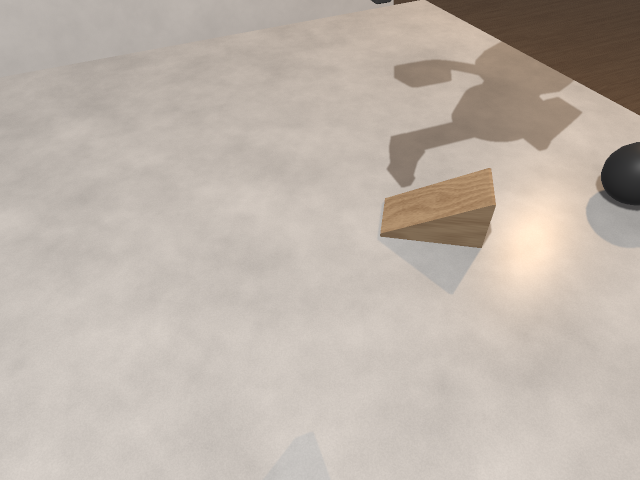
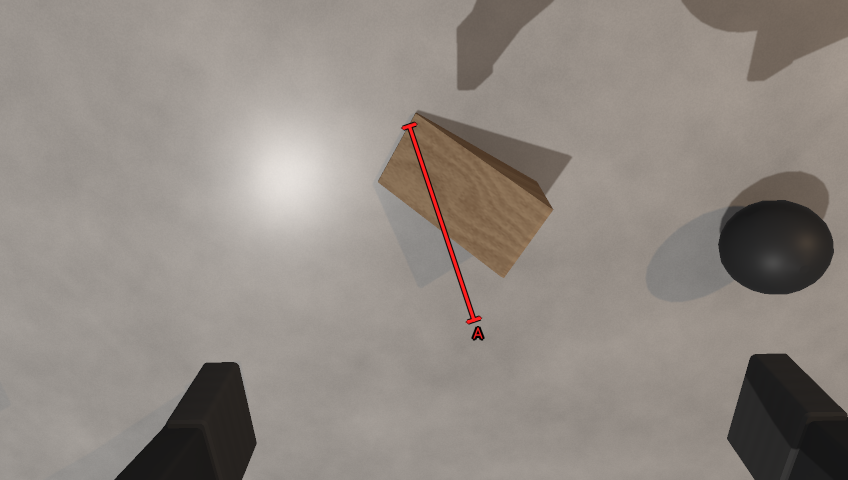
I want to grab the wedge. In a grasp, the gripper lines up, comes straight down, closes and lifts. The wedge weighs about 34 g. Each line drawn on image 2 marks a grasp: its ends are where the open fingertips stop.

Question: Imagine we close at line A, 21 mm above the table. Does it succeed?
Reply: No.
